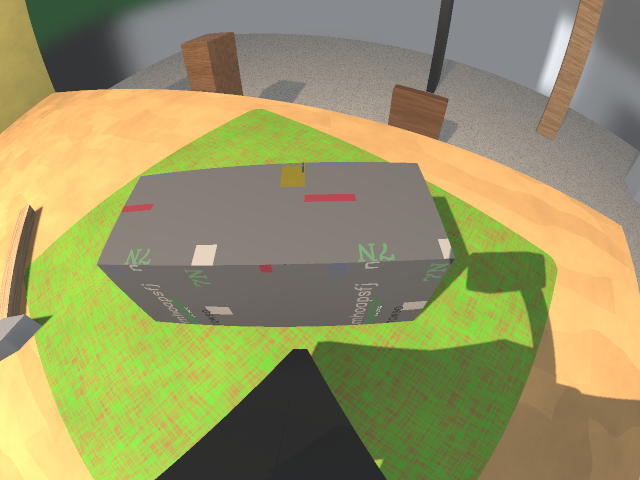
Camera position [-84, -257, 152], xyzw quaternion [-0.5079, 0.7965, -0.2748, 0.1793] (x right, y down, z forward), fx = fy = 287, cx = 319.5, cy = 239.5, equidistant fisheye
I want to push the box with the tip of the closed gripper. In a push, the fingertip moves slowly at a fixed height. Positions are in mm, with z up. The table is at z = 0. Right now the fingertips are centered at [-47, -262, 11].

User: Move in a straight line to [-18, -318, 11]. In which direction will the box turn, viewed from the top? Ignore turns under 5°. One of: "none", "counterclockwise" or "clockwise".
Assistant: counterclockwise

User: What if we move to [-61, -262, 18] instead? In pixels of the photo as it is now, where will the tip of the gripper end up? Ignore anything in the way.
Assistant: [312, 383]

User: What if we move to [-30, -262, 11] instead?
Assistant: [288, 331]
